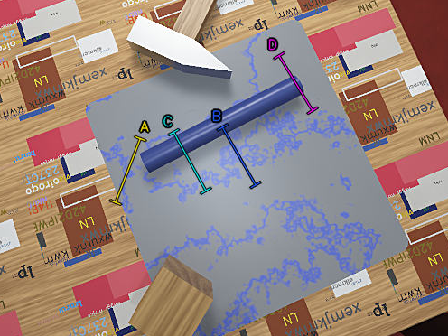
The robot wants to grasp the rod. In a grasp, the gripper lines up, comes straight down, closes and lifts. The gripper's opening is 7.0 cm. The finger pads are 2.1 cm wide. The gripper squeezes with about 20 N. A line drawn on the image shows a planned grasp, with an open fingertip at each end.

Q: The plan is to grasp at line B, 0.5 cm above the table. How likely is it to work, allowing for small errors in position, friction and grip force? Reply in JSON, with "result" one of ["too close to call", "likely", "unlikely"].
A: {"result": "unlikely"}
